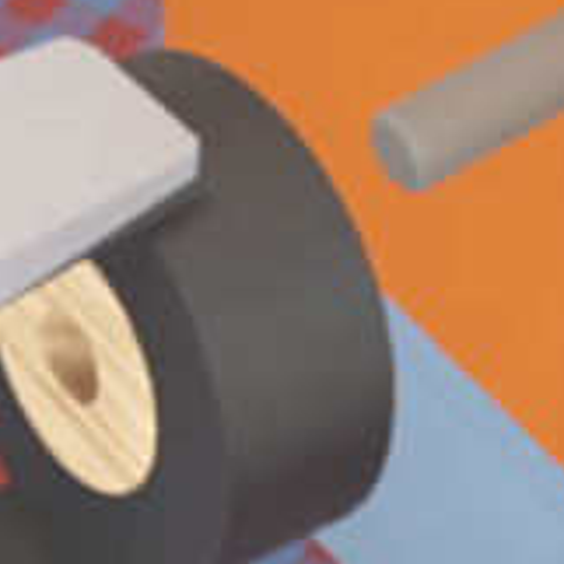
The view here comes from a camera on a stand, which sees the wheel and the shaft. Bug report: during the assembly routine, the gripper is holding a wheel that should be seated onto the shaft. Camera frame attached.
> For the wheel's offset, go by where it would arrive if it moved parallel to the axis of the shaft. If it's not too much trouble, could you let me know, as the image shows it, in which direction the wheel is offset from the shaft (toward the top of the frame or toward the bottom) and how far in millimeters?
Toward the bottom of the frame, 3.2 mm
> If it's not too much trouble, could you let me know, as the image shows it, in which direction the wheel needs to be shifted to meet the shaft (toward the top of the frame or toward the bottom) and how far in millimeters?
Toward the top of the frame, 3.2 mm
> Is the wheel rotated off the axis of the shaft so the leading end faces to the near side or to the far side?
far side
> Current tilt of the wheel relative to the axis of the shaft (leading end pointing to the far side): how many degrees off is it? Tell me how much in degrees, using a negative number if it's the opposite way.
+7
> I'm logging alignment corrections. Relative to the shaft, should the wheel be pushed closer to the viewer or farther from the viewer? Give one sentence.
It should be pushed farther from the viewer.
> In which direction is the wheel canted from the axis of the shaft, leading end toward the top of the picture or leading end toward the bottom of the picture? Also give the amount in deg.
down, 5°
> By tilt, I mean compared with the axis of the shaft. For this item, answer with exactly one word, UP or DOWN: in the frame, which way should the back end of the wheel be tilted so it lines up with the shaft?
DOWN
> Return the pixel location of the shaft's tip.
[392, 156]
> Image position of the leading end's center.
[236, 285]
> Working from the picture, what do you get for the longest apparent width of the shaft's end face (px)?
73 px
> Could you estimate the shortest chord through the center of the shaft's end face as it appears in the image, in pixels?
34 px
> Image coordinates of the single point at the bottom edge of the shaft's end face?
[411, 187]
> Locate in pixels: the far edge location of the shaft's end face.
[378, 164]
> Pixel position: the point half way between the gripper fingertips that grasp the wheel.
[156, 313]
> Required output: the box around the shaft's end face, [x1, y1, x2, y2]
[369, 123, 416, 188]
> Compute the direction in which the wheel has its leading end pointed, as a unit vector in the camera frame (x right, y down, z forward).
[0.83, -0.31, 0.47]
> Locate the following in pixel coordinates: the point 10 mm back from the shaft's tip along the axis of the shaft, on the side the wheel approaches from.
[306, 204]
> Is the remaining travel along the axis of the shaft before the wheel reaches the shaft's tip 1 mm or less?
no
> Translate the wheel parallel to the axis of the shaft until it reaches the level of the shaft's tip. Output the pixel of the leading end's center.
[419, 181]
